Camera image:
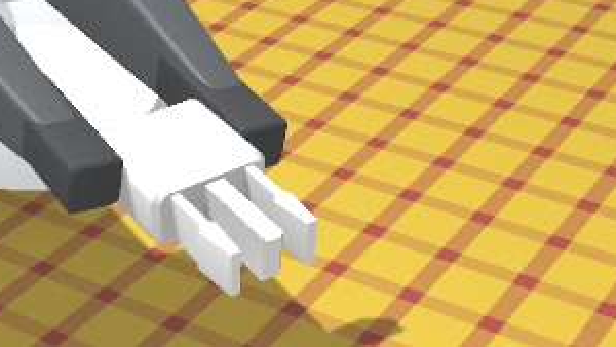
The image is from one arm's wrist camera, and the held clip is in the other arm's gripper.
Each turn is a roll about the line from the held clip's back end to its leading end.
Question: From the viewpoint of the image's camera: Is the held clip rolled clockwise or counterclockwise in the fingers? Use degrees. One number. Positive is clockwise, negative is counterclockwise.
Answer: -7.5
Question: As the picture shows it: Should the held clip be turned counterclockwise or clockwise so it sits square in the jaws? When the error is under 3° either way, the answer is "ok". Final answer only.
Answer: clockwise
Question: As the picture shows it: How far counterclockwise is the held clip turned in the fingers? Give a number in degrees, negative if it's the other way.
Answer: 7.5
